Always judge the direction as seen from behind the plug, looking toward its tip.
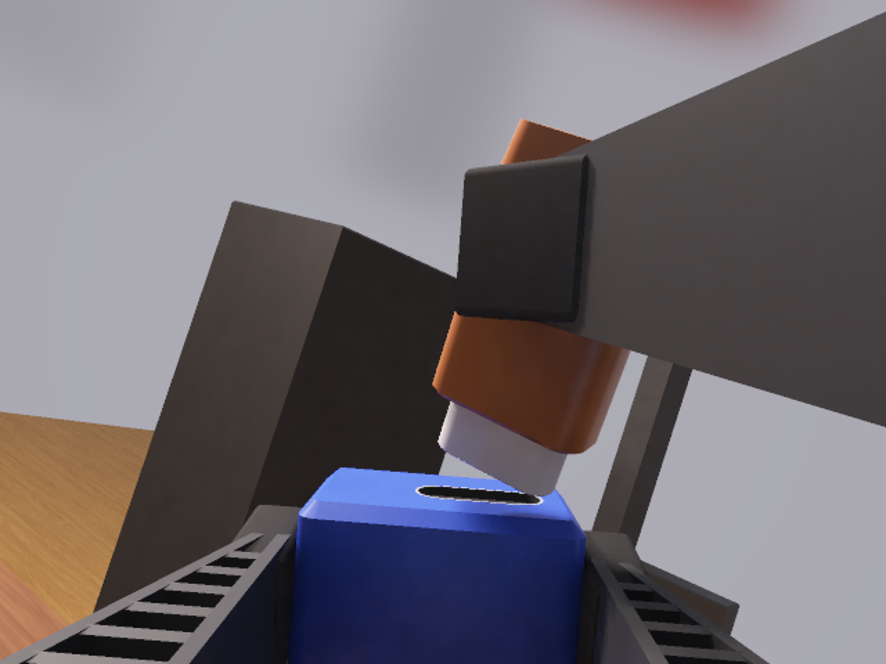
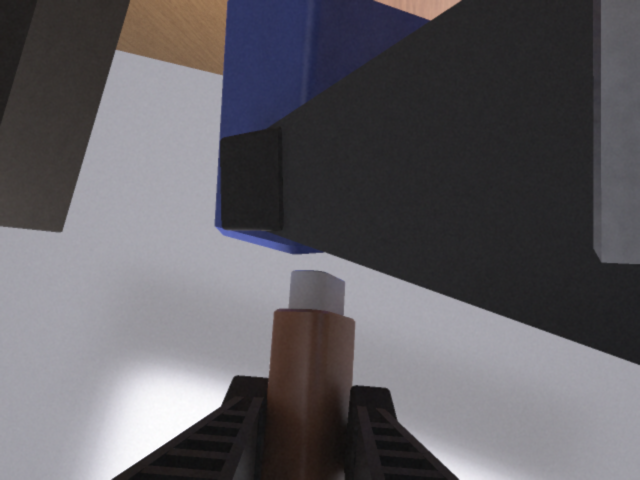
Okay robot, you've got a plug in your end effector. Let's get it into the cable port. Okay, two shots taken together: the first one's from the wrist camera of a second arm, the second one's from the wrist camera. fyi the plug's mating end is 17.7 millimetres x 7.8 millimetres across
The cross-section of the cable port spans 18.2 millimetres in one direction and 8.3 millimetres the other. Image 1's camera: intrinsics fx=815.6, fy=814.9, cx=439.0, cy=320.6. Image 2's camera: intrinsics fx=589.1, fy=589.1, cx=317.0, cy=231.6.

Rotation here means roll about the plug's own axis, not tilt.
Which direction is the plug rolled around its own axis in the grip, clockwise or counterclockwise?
Counterclockwise
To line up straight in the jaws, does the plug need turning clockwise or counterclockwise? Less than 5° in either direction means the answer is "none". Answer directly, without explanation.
Clockwise
